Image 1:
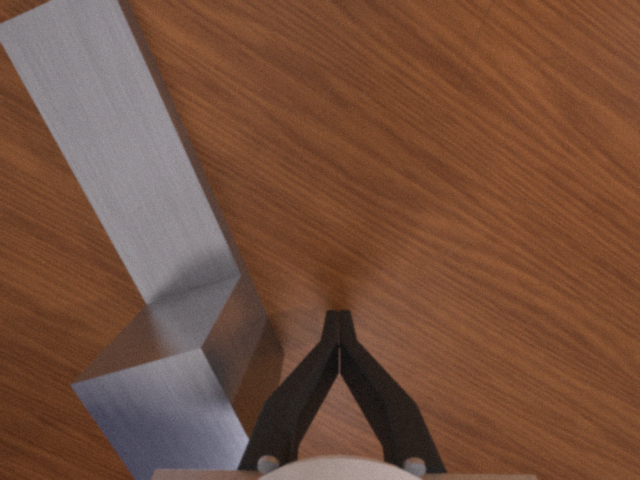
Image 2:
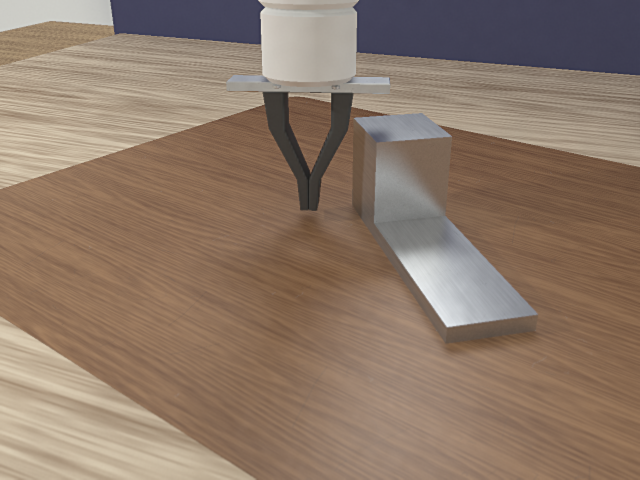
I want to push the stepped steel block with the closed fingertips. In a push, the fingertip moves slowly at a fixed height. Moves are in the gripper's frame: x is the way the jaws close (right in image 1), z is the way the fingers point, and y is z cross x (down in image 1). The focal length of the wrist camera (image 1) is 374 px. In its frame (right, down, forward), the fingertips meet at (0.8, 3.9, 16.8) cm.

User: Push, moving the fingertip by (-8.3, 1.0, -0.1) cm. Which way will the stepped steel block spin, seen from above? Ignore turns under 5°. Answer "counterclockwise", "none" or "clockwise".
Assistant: clockwise

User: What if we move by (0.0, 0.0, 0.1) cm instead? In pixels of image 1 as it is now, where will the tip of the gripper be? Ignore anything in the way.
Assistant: (338, 326)

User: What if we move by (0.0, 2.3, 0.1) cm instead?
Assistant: (339, 365)

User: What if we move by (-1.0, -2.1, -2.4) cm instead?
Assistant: (311, 319)

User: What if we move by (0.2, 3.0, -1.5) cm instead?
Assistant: (343, 403)
